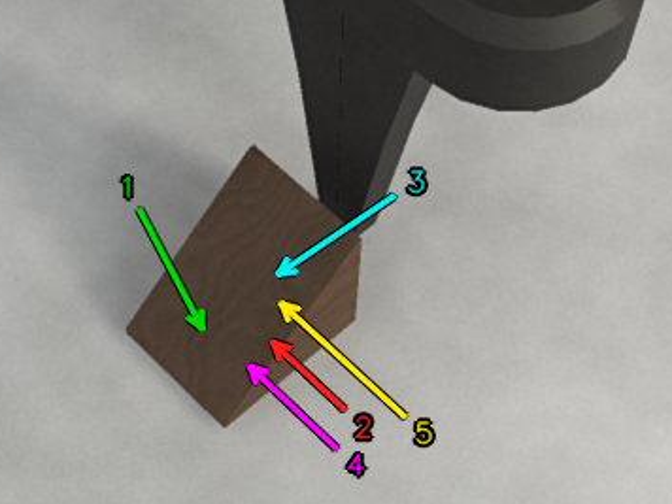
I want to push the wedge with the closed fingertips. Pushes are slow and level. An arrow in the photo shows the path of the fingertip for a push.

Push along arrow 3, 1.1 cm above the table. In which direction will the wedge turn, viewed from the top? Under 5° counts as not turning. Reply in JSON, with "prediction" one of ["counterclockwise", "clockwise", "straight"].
{"prediction": "straight"}
